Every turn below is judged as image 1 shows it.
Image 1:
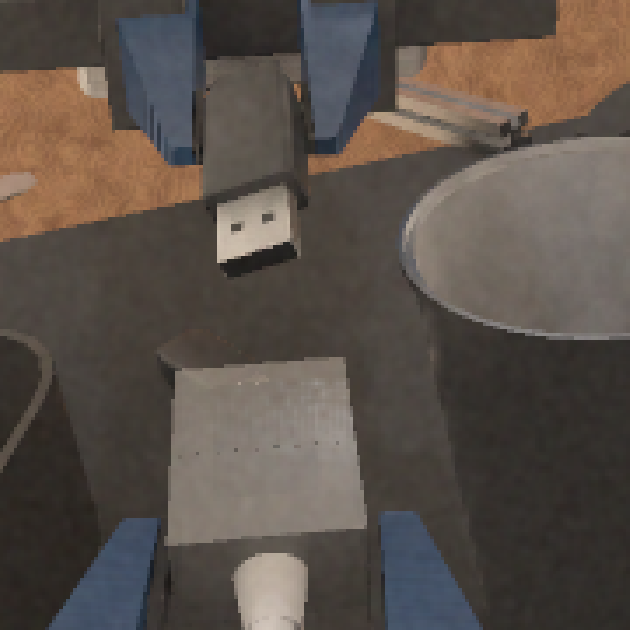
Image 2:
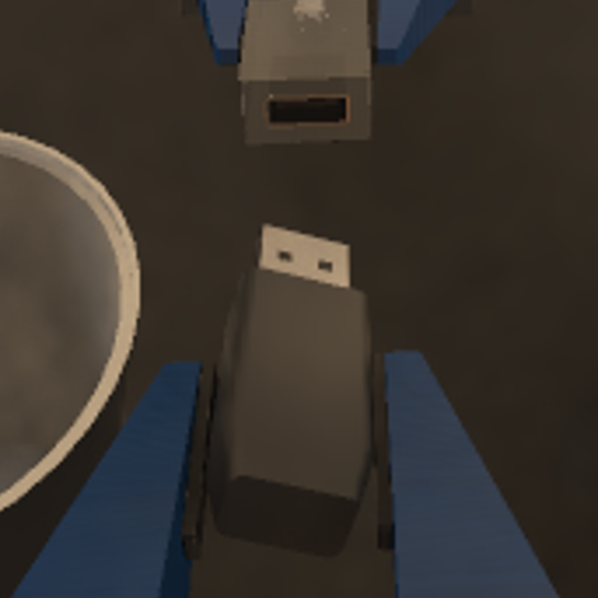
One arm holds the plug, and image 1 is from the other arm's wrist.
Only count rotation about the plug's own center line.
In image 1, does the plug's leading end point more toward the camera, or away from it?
Toward
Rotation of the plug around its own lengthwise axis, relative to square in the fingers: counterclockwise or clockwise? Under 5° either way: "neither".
Counterclockwise
